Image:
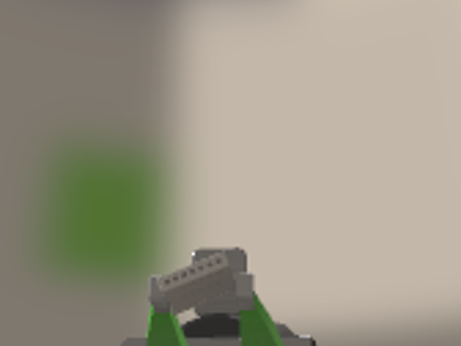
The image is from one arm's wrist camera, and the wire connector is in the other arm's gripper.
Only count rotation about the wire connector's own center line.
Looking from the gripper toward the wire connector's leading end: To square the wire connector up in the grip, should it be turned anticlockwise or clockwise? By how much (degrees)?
anticlockwise, 20°
